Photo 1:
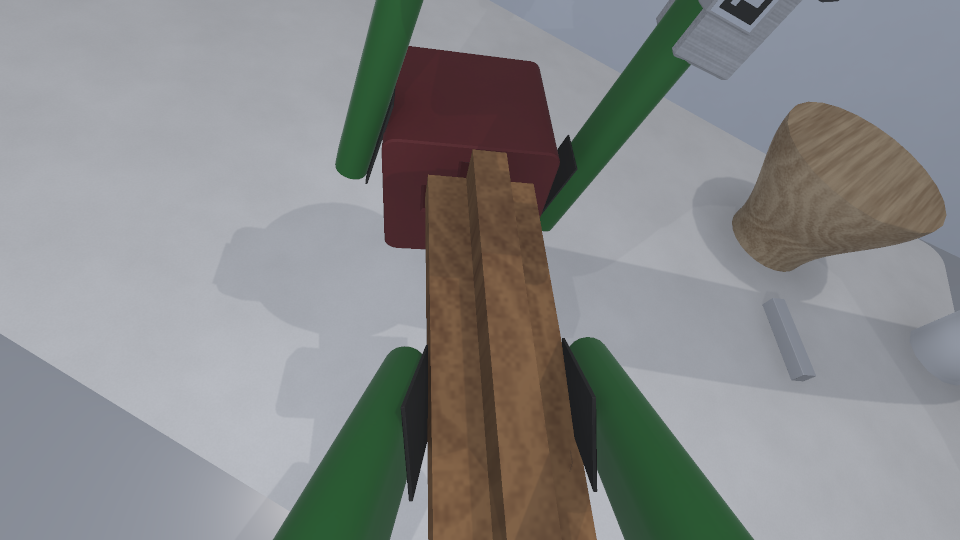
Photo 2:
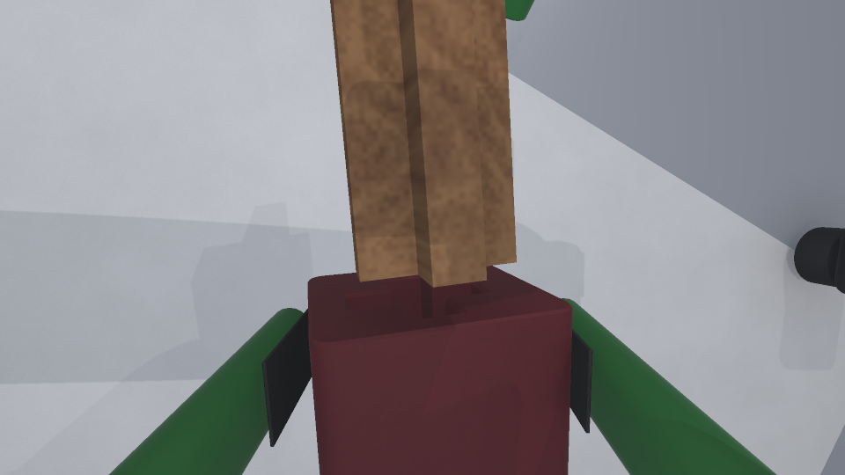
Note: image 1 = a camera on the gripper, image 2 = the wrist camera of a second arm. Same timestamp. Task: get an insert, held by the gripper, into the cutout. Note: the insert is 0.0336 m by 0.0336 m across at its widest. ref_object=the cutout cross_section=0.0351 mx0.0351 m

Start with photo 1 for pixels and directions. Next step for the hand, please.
Swing the insert's tail end 2.9° closer to the camera, pivoting on its leading end. Twist it 2.2° counterclockwise, as seen from its tail end. Shift the insert 3 mm left and 16 mm farther from the camera. Then guide it straight in.

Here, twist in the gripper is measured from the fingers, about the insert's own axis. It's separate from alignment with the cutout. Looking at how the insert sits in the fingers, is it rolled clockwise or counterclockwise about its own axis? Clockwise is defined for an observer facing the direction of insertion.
clockwise
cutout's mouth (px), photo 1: (472, 202)
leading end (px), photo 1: (479, 190)
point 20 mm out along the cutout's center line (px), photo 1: (474, 245)
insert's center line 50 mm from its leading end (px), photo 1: (492, 332)
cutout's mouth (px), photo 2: (416, 292)
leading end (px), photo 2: (435, 267)
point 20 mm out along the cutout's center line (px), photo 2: (414, 216)
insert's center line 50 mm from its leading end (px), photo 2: (418, 25)
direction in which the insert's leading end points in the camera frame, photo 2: [0.07, 0.99, 0.13]
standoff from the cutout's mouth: 10 mm
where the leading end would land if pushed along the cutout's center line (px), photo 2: (437, 312)
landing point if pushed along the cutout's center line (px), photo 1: (477, 168)
